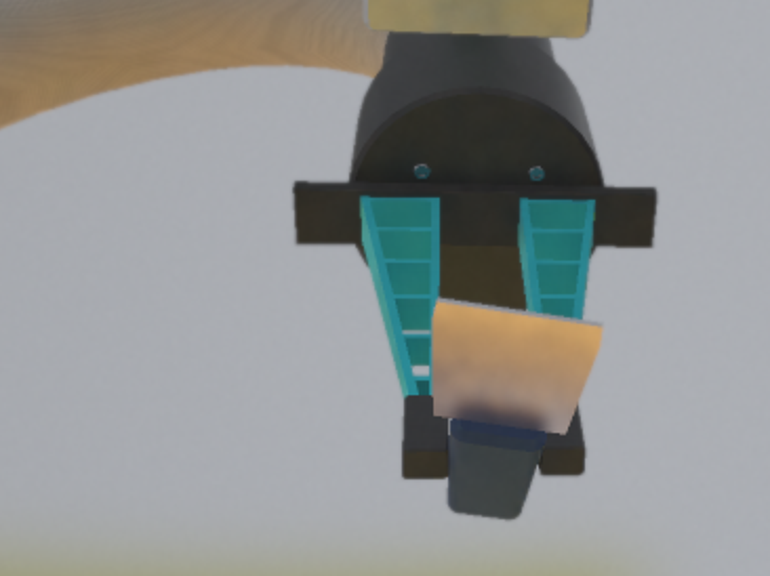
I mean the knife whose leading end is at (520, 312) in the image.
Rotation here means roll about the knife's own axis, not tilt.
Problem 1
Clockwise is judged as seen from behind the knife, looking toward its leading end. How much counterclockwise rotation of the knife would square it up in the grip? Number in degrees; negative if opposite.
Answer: -9
